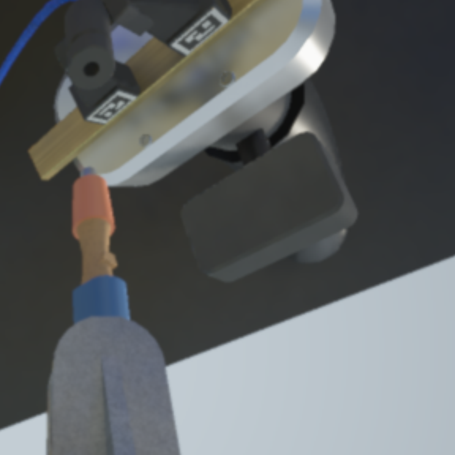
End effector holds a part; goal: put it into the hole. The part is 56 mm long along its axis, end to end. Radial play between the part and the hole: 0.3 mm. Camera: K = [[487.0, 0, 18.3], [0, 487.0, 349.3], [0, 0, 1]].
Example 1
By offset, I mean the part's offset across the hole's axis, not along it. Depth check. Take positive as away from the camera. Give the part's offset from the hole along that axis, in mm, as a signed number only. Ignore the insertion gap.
+1
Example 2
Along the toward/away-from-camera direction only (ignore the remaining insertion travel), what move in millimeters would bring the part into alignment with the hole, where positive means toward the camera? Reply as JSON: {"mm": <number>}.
{"mm": 1}
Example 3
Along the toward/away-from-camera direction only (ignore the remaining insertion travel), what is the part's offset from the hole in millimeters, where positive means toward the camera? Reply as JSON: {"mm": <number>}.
{"mm": -1}
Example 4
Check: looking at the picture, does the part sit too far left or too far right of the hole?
Too far left
